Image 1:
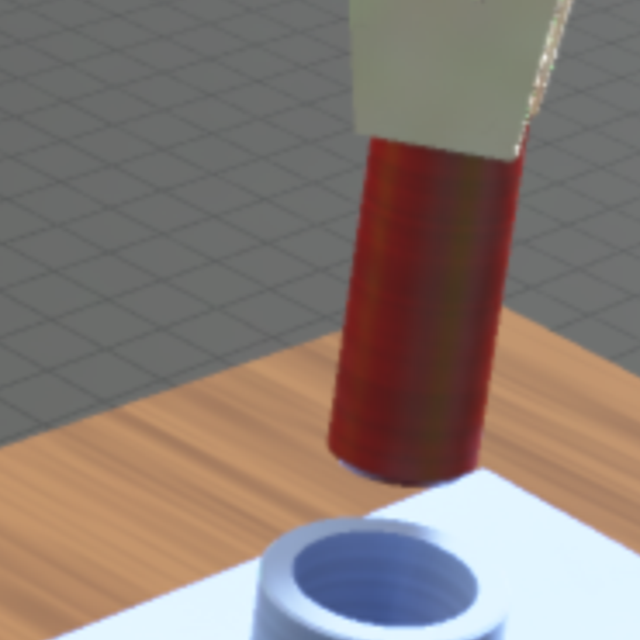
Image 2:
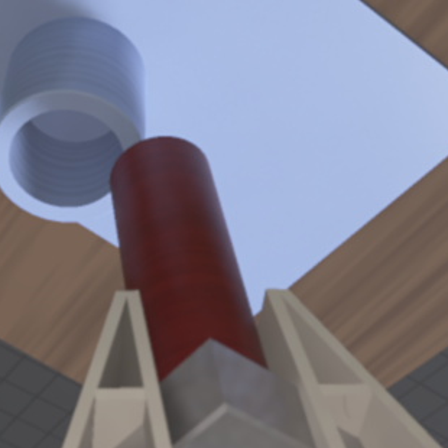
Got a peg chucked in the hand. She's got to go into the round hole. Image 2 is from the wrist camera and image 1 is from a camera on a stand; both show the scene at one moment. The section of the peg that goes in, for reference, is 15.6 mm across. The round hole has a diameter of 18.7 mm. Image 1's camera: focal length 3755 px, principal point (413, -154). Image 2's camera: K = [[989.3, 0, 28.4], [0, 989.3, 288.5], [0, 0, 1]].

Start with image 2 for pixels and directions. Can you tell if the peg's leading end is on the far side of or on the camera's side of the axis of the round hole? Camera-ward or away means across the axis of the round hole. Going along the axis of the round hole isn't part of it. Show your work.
Image 2: tip at (158, 174), round hole at (66, 160)
Image 1: tip at (400, 463), round hole at (385, 578)
Let g be the gap along the axis, d the offset away from image 2's camera, and s the offset to the right in image 2
s ≈ 14.7 mm
In image 2 it looks 0.4 mm out along the axis: 0.55 g + 0.83 d - 0.07 s = 0.4
In image 1 it looks 11.7 mm out along the axis: 0.87 g - 0.05 d + 0.49 s = 11.7
Solving: g = 5.1 mm, d = -1.6 mm
Final answer: camera's side
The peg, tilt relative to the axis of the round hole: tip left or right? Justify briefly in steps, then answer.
Tip at (158, 174)
50 mm back along its center line: (211, 418)
If it were straight, that would be at (158, 417)
The difference has a component of 53.2 px right
At about 8.67 px/mm, that's 53.2 / 8.67 = 6.1 mm
Its tail end leans asin(6.1 / 50) = 7° that way, so its tip points left
Final answer: left
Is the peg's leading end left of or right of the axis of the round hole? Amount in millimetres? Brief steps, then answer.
Tip at (158, 174), round hole at (66, 160)
Gap along the axis ≈ 5.0 mm
Pushed straight in, it lands at (158, 156)
Its miss has a component of 92.5 px right
Scale that way ≈ 6.29 px/mm
Offset = 92.5 / 6.29 = 14.7 mm
Final answer: 14.7 mm right
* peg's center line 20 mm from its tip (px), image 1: (427, 277)
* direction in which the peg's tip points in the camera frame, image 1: [-0.14, 0.97, 0.20]
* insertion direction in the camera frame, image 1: [-0.12, 0.94, 0.32]
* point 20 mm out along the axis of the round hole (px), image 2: (56, 236)
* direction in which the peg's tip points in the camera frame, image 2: [-0.02, -0.65, 0.76]
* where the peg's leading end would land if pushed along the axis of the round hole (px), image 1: (394, 506)
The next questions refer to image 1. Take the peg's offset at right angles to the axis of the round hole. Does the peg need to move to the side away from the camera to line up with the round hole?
No
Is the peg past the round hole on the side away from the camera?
Yes
